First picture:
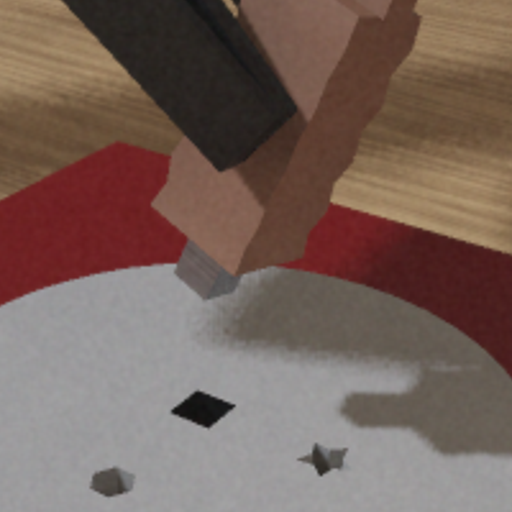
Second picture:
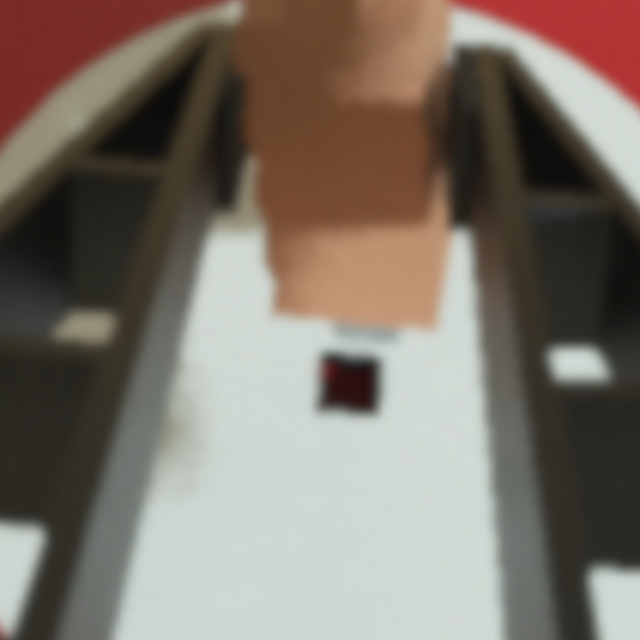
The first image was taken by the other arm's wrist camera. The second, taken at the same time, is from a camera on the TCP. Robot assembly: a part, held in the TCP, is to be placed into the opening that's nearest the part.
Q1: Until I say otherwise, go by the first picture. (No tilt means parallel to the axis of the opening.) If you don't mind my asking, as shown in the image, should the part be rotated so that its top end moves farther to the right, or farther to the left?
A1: Its top end should move 22.3° farther to the left.
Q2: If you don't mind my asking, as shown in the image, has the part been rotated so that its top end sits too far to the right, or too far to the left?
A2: Its top end sits 22.3° too far to the right.
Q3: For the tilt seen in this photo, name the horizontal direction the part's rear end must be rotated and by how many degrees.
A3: Left, 22.3°
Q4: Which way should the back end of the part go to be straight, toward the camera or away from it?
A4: Away from the camera, by 2.8°.
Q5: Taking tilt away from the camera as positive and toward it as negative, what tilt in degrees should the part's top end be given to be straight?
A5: +2.8°
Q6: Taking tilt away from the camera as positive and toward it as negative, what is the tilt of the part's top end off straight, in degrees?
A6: -2.8°
